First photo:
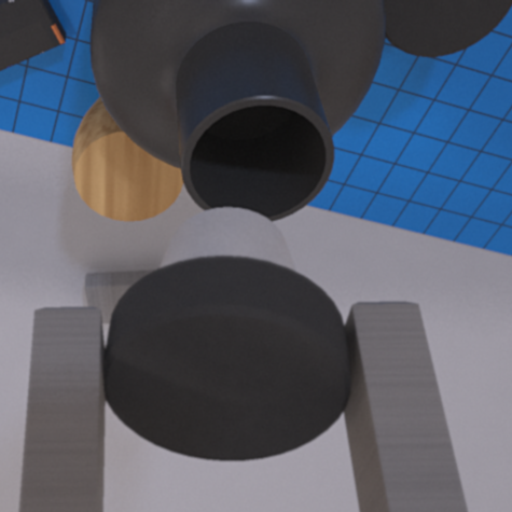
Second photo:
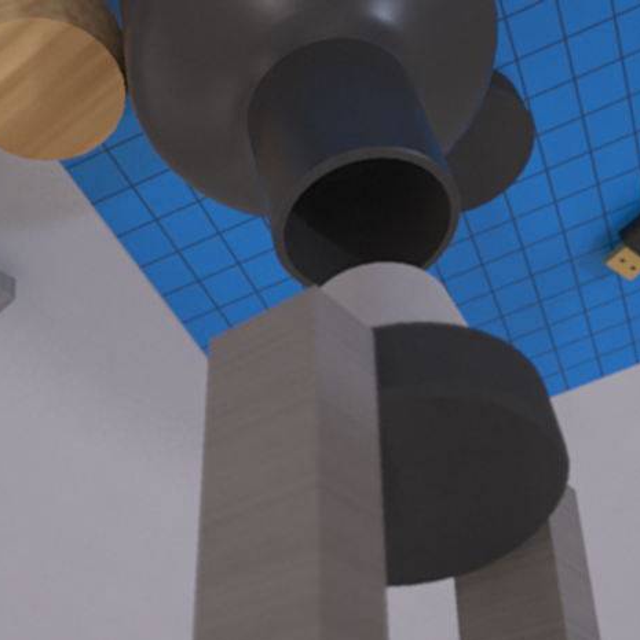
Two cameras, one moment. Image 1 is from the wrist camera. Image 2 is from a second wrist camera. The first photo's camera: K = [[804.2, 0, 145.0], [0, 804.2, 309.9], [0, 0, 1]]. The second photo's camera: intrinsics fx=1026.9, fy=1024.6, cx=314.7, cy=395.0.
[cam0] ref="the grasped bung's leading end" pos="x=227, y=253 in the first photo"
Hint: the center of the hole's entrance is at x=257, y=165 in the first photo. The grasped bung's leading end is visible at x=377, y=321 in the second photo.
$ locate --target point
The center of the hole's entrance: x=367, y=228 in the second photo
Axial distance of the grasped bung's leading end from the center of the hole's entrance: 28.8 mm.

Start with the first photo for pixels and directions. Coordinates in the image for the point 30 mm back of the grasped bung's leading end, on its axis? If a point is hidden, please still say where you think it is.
x=224, y=381
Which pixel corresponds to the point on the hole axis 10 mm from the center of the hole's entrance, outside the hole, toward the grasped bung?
x=262, y=194
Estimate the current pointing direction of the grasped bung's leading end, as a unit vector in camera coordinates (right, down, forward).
[0.09, -0.72, 0.68]
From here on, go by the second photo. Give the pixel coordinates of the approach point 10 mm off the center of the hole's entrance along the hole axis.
x=380, y=268
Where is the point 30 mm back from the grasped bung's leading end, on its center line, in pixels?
x=409, y=483
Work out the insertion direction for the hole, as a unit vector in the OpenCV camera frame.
[-0.17, -0.75, 0.64]
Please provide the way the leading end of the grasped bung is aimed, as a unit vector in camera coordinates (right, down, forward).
[-0.09, -0.72, 0.69]
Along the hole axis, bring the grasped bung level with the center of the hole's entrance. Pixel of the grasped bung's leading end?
x=339, y=198
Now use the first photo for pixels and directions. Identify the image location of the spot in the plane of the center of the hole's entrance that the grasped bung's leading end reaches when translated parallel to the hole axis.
x=216, y=163
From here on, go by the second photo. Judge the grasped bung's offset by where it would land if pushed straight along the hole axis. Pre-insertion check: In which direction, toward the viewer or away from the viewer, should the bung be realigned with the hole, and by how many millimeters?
Away from the viewer, 8.1 mm
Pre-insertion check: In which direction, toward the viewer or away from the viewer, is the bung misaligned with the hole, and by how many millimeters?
Toward the viewer, 8.1 mm
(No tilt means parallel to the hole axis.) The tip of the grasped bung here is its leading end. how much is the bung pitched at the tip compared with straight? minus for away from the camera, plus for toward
-4°
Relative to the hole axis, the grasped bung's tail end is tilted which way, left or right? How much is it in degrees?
left, 4°
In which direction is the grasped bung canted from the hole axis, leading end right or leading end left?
right
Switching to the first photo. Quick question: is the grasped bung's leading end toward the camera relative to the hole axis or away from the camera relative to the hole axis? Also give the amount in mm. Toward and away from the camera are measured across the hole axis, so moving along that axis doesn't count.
toward, 2.3 mm
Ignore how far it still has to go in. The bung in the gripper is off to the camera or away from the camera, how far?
To the camera, 2.3 mm.
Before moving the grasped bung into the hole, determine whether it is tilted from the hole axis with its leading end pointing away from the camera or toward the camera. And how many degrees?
toward, 1°
